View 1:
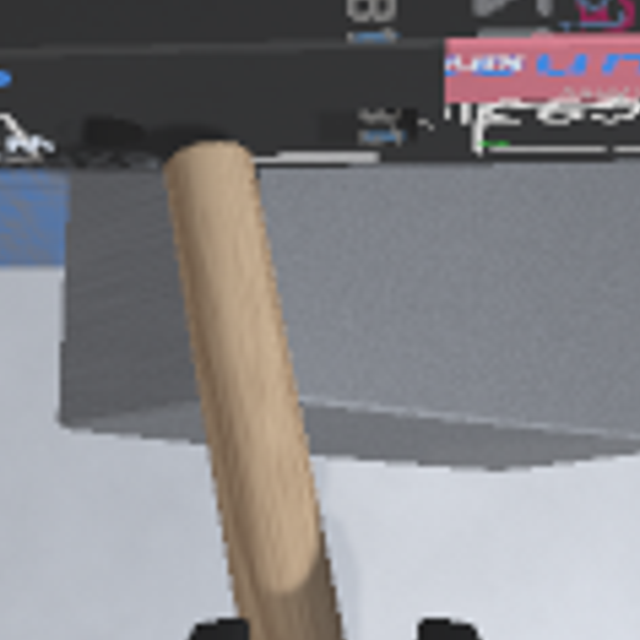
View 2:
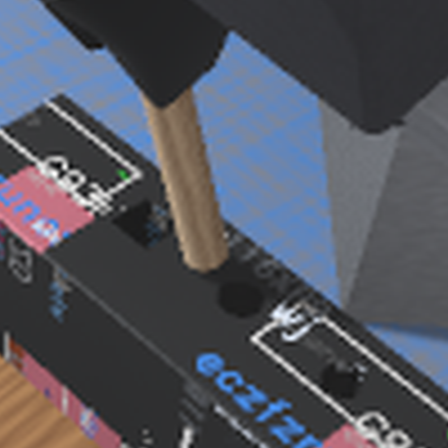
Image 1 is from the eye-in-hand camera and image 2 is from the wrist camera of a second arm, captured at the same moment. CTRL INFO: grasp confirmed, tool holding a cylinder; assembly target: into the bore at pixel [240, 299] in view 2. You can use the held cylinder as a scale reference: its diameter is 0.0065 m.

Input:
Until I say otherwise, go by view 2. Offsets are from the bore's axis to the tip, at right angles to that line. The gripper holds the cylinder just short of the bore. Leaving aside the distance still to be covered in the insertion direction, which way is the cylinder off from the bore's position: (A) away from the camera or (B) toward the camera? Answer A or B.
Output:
A
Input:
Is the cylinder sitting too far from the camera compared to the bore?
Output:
Yes
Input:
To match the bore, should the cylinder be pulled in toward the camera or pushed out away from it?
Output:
Pulled in
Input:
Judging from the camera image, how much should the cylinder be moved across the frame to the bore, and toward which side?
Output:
5.9 mm toward the right
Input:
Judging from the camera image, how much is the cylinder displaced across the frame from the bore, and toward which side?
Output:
5.9 mm toward the left
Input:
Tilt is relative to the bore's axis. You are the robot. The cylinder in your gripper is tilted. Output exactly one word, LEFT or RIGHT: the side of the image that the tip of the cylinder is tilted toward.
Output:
RIGHT
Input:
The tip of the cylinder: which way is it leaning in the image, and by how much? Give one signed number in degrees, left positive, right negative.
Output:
-17°
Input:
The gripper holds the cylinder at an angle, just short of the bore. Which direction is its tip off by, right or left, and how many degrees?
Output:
Right, 17 degrees
